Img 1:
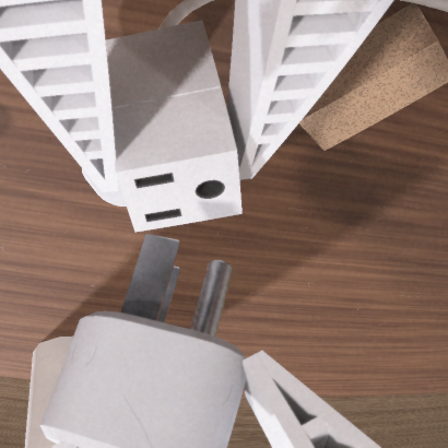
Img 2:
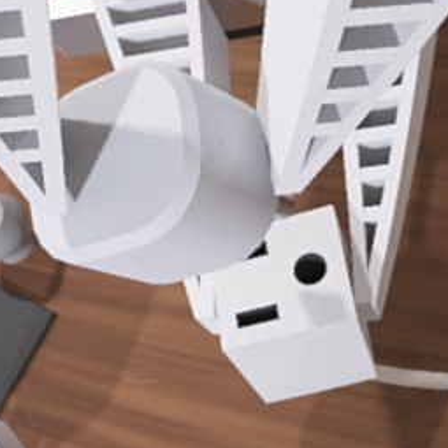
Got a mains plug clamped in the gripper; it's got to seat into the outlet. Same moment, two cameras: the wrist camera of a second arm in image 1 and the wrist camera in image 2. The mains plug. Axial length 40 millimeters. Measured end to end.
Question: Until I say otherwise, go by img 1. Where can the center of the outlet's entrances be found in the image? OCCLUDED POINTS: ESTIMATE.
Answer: (182, 194)
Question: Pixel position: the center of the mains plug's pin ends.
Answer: (190, 257)
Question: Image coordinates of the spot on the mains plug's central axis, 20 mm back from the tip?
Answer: (161, 358)
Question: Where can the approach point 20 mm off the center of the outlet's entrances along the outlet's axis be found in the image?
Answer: (193, 277)
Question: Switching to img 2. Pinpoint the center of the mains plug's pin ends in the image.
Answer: (254, 215)
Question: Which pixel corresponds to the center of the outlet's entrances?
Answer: (279, 277)
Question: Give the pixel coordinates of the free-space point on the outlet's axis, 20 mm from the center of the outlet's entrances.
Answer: (256, 235)
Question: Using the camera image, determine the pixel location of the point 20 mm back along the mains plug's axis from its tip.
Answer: (185, 190)
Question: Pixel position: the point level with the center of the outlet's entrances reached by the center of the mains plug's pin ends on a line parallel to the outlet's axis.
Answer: (275, 255)
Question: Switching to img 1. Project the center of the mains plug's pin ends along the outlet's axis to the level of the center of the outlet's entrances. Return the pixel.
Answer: (180, 181)
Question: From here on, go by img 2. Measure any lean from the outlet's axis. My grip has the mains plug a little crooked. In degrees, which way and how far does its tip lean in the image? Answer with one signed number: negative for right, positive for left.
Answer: -22°
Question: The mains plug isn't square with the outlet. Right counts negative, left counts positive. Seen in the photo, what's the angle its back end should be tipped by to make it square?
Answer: -22°
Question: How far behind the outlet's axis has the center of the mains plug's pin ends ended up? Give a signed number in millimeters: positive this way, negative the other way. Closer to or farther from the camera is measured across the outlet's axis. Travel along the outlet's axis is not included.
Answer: 4.2
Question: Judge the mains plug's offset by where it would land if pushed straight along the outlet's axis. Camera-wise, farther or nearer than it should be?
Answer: Farther
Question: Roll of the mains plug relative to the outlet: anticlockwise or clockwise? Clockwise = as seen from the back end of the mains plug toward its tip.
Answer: Clockwise
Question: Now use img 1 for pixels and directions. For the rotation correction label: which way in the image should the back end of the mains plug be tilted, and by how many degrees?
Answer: Right, 21°
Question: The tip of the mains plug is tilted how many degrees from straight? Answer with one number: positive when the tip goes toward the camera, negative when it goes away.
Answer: +6°
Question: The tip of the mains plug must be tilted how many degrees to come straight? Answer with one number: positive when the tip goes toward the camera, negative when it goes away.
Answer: -6°
